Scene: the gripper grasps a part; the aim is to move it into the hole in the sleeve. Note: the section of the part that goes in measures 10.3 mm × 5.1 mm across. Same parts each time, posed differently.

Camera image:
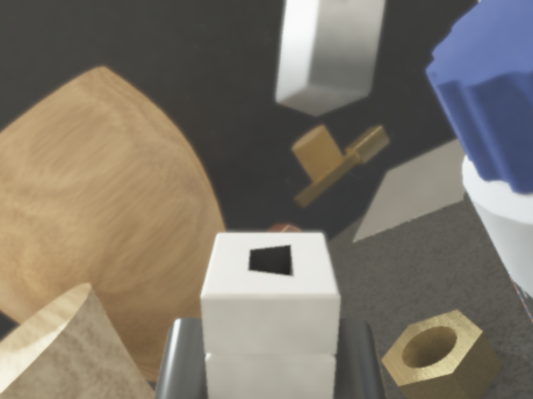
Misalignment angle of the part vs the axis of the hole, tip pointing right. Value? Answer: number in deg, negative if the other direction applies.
-7
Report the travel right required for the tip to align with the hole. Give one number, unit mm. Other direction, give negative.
-4

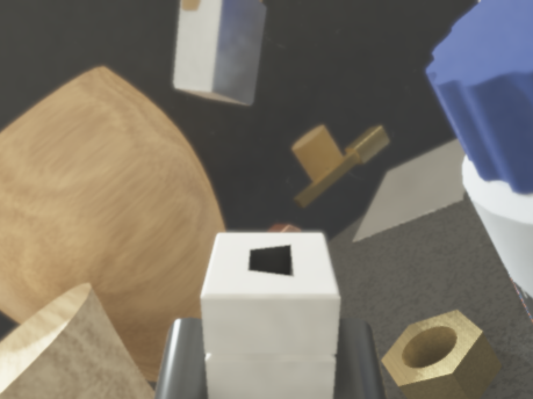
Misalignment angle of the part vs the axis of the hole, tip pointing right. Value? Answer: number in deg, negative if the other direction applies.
-10
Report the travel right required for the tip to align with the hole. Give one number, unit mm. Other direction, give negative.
6

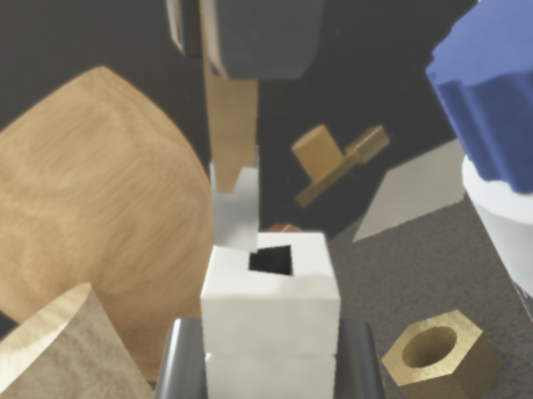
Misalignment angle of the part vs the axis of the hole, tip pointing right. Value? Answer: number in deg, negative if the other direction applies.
-1
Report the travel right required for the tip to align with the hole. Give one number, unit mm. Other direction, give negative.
4

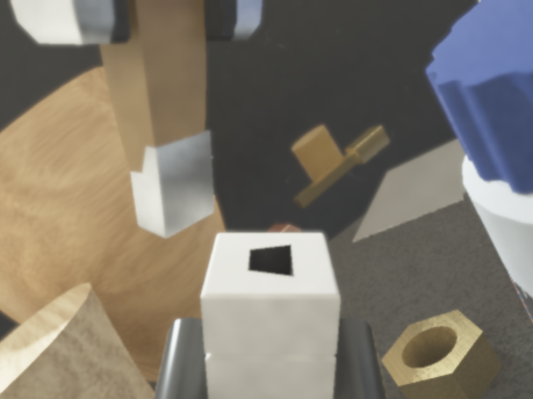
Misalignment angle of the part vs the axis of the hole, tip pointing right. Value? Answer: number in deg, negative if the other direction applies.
0
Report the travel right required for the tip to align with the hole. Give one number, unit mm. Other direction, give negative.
12
